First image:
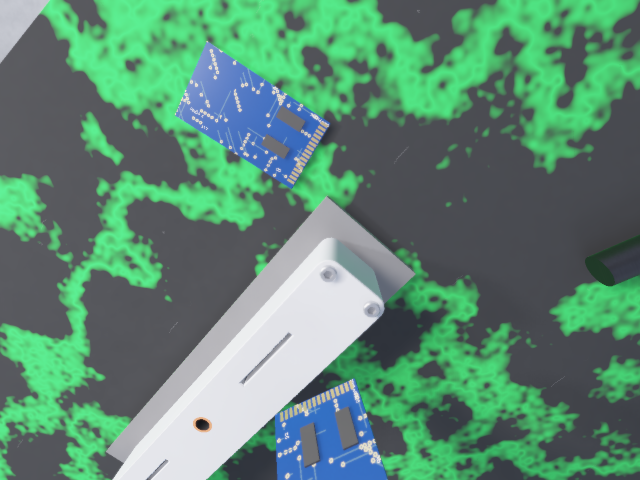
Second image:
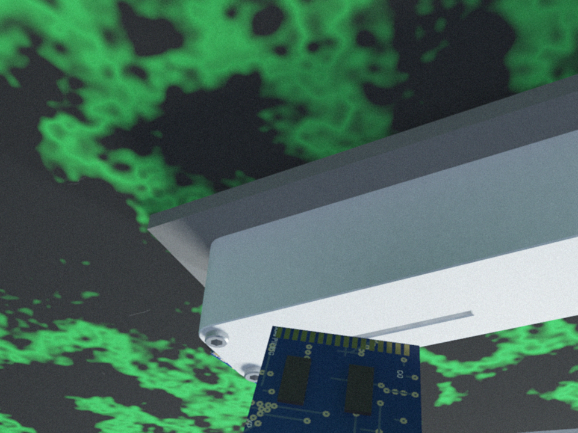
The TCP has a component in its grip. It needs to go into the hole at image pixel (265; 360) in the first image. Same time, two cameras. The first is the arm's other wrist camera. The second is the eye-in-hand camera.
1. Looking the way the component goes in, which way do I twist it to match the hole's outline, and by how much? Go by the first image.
Counterclockwise, 25.4°
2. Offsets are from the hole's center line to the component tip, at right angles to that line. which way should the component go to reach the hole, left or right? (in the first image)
left
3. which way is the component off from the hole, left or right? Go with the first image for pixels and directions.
right
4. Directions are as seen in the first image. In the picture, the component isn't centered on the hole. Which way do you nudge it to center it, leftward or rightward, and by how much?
Leftward, 23.5 mm
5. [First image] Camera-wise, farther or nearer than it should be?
Farther
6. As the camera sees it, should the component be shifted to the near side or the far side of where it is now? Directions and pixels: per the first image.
the near side
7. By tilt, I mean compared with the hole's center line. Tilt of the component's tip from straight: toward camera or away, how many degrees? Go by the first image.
Toward, 7.6°
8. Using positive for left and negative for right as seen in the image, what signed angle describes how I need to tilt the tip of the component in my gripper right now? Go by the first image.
-15.8°
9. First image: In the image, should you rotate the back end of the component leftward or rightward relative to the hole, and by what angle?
Leftward, 15.8°
